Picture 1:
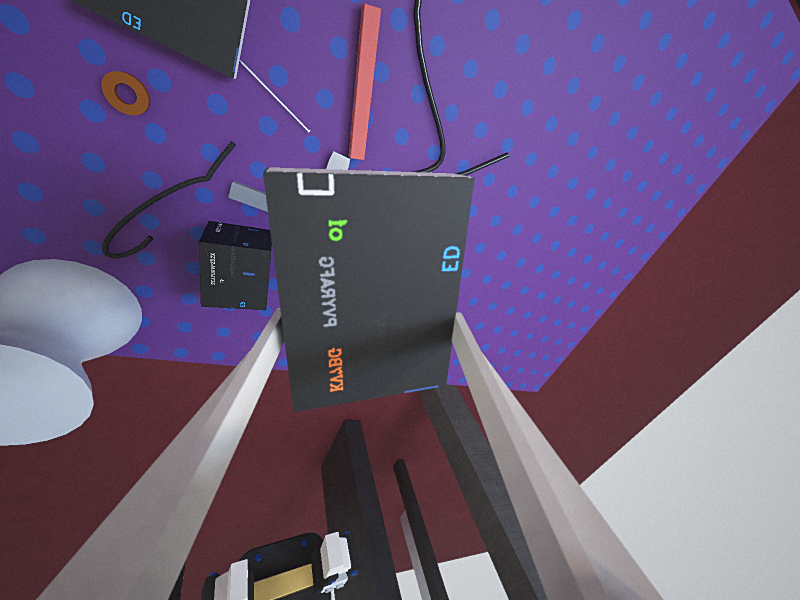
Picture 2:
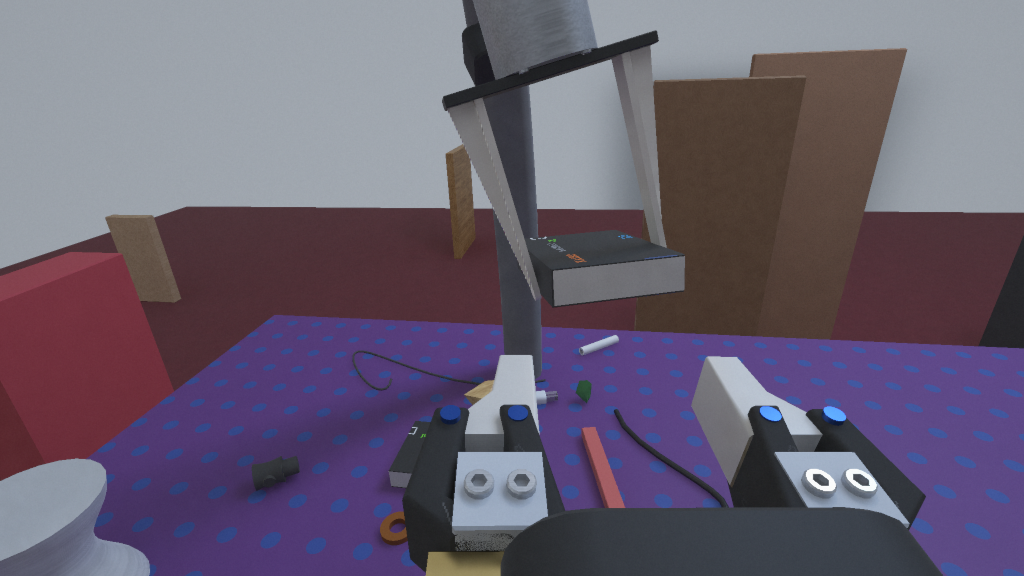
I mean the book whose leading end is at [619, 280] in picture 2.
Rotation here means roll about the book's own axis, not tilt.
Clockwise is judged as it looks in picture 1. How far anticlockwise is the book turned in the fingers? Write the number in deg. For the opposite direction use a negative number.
13
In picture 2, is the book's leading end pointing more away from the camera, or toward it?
toward
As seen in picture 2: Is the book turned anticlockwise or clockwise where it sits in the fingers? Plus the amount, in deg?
13 degrees clockwise
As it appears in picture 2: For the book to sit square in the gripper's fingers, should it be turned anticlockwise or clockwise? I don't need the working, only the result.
anticlockwise
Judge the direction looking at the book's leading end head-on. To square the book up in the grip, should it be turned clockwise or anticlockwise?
anticlockwise
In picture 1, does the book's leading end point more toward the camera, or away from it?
away
